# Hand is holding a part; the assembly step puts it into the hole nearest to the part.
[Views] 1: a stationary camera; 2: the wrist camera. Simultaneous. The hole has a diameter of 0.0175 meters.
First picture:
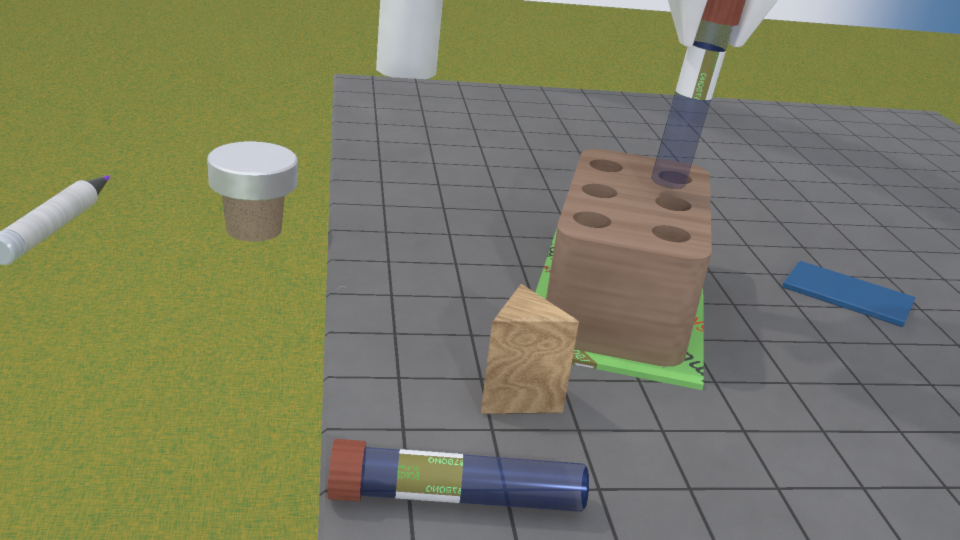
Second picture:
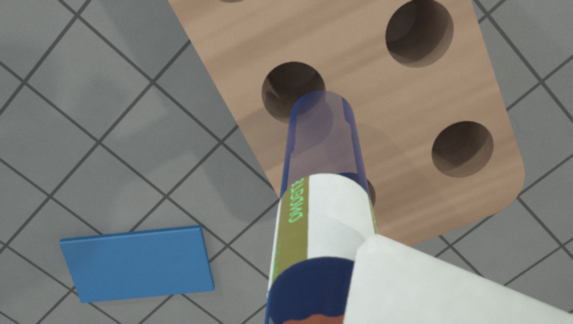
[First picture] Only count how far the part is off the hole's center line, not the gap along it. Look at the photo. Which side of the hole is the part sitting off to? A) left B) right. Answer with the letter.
A

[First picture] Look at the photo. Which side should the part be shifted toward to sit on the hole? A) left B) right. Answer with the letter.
B

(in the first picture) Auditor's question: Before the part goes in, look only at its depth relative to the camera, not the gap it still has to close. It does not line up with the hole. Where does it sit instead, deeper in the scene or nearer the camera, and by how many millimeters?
Deeper in the scene, 7.6 mm

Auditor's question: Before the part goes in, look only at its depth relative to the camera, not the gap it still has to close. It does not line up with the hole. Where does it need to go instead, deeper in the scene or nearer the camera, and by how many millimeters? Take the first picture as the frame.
Nearer the camera, 7.6 mm

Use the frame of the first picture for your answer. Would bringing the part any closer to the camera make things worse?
No

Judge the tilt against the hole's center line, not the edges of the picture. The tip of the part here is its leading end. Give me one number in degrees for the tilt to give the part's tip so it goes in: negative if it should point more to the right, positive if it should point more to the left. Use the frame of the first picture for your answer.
-3.9°

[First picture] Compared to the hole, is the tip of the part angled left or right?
Left.

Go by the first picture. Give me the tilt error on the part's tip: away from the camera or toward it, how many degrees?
Toward the camera, 2.3°
